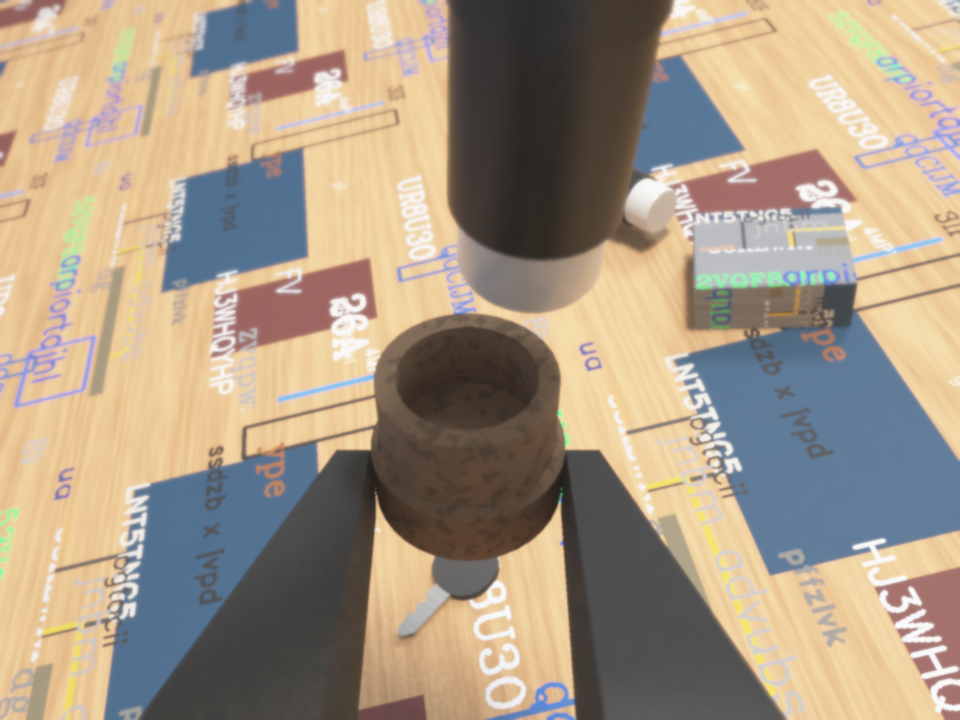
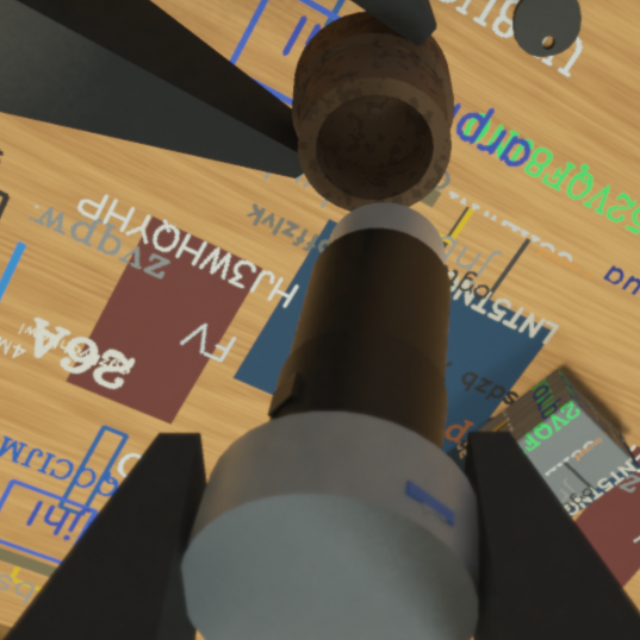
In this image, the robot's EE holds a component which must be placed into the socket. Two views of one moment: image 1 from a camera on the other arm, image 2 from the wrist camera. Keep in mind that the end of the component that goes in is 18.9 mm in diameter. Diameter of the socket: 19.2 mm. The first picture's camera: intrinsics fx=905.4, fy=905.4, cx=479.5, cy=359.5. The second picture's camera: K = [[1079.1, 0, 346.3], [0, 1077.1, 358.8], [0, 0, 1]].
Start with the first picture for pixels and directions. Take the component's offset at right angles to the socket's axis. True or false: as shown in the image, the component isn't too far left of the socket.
True

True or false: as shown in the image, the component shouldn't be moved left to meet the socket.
False

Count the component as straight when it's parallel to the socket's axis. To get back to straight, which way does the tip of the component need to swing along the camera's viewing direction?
Toward the camera

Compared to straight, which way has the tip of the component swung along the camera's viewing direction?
Away from the camera

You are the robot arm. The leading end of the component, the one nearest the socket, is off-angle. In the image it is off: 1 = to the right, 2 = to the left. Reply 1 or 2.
2

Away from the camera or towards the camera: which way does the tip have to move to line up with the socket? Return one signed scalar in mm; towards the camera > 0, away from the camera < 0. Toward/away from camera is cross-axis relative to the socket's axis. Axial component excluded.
9.4

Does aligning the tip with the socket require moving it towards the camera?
yes

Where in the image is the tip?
(528,261)

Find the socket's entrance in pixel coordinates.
(467,375)

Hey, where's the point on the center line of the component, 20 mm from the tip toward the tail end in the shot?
(541,138)

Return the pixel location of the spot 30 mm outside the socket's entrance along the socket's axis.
(464,185)

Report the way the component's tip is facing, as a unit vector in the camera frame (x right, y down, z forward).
[-0.03, 0.62, 0.79]

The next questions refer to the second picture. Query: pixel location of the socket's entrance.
(374,149)

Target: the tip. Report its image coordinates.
(386,252)

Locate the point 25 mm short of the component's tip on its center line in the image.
(371,341)

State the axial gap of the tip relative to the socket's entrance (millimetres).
11.9

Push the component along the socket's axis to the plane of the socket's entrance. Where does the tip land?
(384,212)

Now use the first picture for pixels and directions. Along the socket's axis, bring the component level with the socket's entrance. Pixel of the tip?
(525,328)
